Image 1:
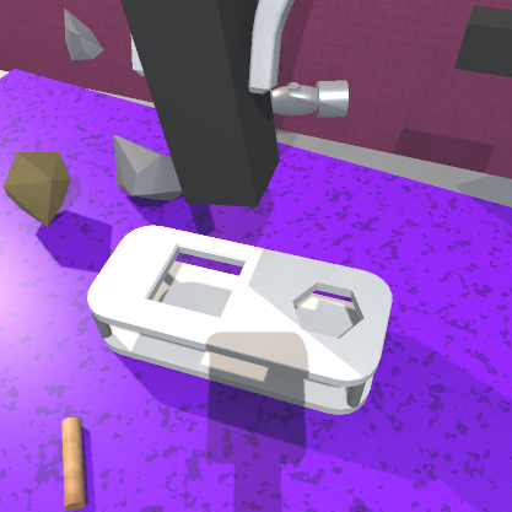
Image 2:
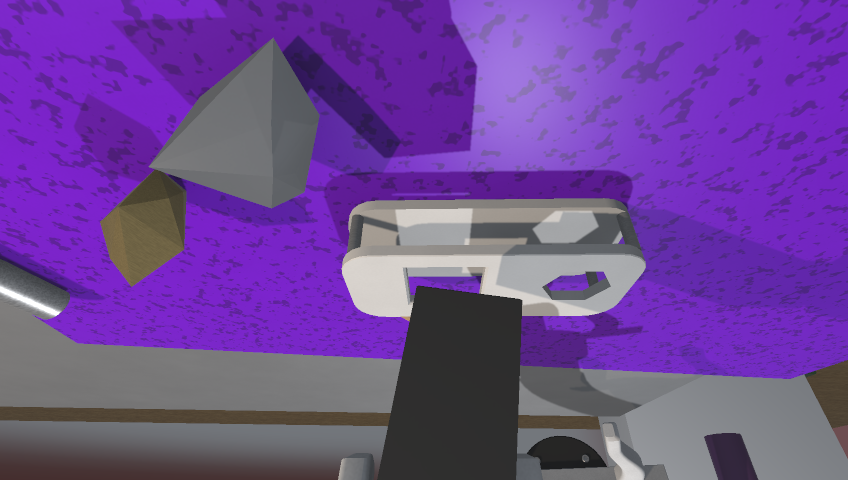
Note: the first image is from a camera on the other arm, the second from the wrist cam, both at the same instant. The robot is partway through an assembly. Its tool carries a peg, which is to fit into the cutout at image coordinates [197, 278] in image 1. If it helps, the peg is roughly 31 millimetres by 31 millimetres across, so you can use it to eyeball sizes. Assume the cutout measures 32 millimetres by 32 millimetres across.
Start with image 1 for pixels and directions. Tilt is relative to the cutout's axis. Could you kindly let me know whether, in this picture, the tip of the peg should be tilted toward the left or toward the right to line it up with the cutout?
The tip should be tilted toward the left.

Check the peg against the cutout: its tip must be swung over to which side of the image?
Left

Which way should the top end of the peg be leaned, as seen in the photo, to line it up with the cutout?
Right

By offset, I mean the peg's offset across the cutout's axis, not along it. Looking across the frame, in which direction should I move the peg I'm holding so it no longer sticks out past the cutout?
To the left.

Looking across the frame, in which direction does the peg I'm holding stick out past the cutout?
To the right.

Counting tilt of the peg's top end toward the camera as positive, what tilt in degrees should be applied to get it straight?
4°

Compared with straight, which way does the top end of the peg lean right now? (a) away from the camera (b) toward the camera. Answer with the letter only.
a

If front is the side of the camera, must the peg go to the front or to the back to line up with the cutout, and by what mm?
To the front, 26.9 mm.

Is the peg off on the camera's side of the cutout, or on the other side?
the other side

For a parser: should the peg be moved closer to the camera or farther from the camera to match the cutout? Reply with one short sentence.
It should be moved closer to the camera.
